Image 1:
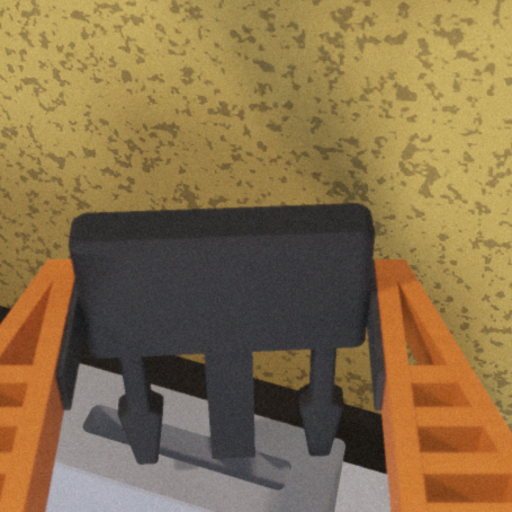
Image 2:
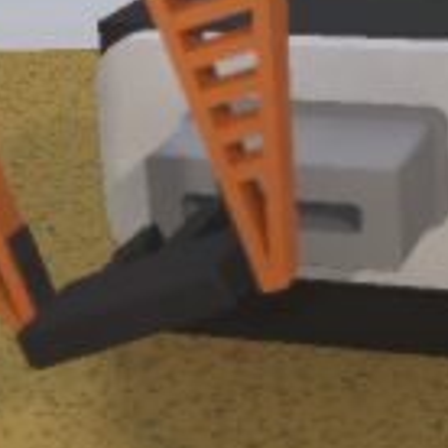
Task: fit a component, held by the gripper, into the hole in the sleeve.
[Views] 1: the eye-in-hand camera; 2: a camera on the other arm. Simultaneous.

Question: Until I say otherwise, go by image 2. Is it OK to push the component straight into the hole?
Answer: No. Tilt the component's tail end 3° to the left, pivoting on its leading end. Twist it 21° clockwise, as seen from its tail end. Shift the component 8.1 mm to the right and 0.9 mm toward the bottom of the picture. Then slide it straight in.
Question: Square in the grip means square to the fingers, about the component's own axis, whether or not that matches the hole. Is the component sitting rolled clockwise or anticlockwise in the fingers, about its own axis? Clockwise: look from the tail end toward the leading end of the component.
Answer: anticlockwise
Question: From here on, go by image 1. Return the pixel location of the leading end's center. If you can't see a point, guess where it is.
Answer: x=233, y=448
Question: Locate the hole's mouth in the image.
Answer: x=185, y=446
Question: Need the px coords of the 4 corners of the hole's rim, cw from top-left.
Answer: x=95, y=402, x=293, y=462, x=282, y=492, x=79, y=430
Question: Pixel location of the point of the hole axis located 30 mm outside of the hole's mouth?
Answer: x=182, y=314
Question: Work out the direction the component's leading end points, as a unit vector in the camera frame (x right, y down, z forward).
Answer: [0.00, 0.72, 0.69]
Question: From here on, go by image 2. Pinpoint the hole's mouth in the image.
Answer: x=270, y=213
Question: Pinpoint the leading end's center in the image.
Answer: x=216, y=214
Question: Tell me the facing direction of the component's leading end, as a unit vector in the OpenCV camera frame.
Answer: [0.22, -0.30, 0.93]
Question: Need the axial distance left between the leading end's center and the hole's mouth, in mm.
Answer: 5.0 mm
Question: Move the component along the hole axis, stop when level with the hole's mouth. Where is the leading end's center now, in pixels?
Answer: x=226, y=203
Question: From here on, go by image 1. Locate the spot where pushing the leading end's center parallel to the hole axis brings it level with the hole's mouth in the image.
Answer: x=232, y=467
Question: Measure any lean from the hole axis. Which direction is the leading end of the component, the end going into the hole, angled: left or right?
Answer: right
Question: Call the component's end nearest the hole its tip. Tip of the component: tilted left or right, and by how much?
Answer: Right by 3°
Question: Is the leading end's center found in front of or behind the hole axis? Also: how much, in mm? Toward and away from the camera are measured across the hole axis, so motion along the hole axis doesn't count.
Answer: in front, 3.9 mm
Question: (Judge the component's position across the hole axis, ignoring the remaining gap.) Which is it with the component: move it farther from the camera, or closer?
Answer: Move it farther from the camera, 3.9 mm.
